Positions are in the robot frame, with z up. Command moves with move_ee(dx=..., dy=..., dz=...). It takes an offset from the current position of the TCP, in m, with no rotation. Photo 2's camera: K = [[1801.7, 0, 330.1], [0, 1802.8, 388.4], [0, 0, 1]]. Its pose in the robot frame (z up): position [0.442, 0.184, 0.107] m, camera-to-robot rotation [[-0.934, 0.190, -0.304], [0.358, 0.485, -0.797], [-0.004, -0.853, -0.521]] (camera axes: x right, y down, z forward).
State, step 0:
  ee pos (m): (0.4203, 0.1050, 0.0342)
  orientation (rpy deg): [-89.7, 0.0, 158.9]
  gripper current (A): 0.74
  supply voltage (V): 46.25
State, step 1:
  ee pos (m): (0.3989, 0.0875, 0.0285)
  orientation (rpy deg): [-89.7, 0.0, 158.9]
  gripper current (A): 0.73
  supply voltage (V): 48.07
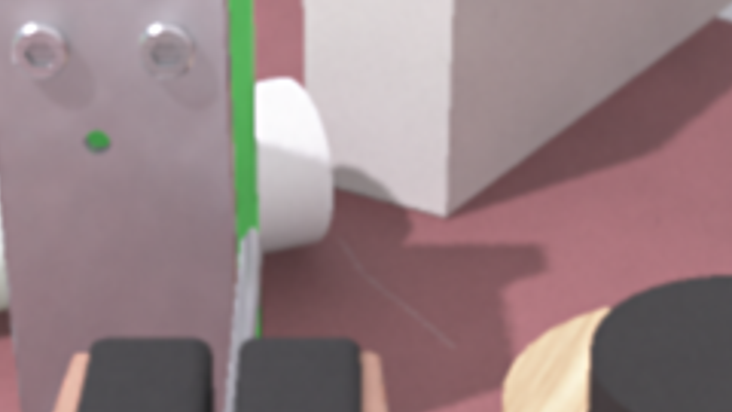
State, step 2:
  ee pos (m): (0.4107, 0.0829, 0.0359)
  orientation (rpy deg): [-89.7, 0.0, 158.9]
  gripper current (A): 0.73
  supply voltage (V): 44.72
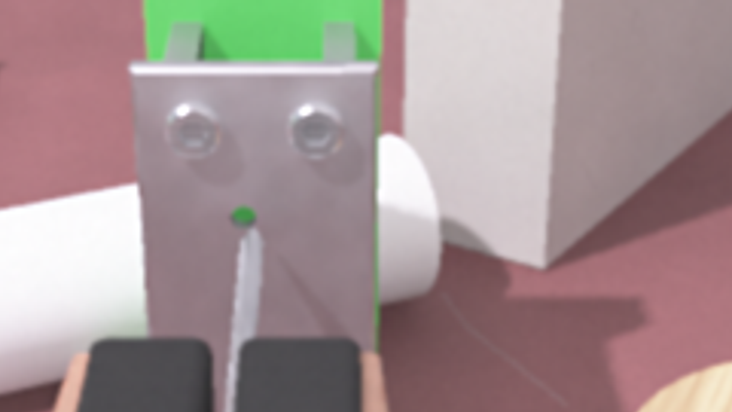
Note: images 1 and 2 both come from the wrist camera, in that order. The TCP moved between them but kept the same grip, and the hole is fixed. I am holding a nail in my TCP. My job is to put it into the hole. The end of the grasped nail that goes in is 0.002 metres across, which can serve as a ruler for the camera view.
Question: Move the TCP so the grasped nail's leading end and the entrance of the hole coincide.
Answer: move_ee(dx=0.0003, dy=-0.0016, dz=0.0004)
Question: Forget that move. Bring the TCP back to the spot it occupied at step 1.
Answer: move_ee(dx=-0.0118, dy=0.0046, dz=-0.0074)
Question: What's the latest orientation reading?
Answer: [-89.7, 0.0, 158.9]
